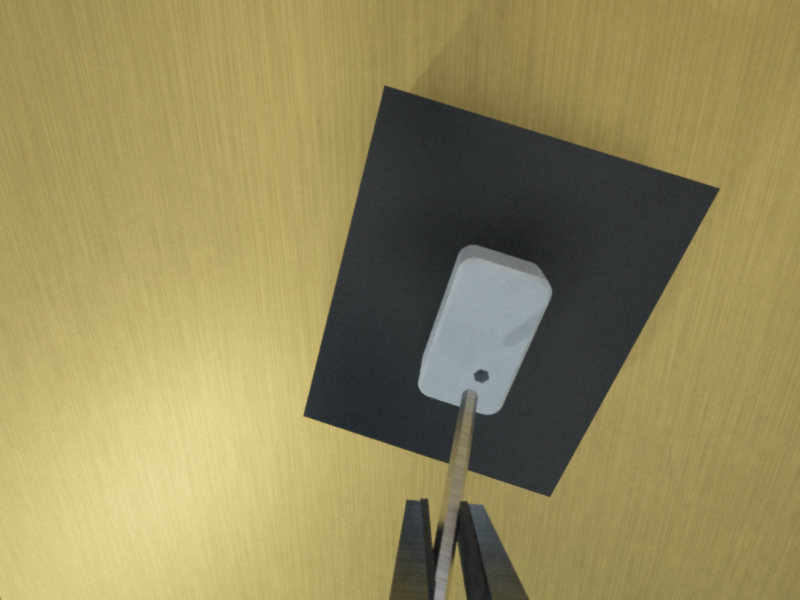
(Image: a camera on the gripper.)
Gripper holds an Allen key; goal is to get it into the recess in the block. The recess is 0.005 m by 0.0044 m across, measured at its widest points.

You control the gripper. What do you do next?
Tilt the Allen key's rear end 9 deg to the right and 14 deg toward the viewer, pivoting on its tip. Move the Allen key 4 mm to the right and 1 mm away from the viewer. Then slide it straight in.
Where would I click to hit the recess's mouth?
(481, 376)
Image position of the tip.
(470, 393)
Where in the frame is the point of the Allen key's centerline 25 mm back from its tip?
(457, 470)
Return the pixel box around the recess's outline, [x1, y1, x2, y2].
[473, 369, 489, 383]
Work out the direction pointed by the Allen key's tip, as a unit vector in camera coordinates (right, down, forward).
[0.25, -0.55, 0.80]
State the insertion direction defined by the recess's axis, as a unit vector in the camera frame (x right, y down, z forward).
[0.13, -0.34, 0.93]
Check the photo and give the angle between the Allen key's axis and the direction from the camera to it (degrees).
46 deg
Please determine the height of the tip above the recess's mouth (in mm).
12 mm
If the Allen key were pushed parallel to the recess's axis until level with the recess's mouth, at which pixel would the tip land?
(469, 373)
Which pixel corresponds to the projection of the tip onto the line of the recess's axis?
(483, 396)
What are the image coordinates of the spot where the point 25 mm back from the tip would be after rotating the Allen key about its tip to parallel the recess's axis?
(472, 453)
